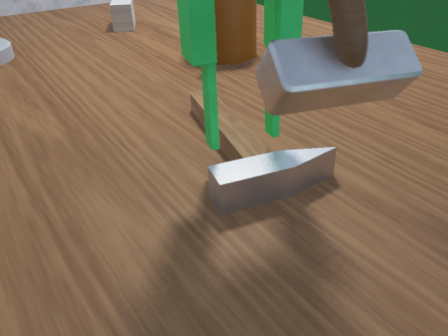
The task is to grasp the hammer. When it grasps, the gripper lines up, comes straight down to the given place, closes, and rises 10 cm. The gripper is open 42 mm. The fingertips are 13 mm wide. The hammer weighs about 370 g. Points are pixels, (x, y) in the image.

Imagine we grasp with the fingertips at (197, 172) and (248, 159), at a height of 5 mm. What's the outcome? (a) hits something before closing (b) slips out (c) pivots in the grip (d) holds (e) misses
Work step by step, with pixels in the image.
Way in: a finger hits the hammer at (258, 147).
Answer: a
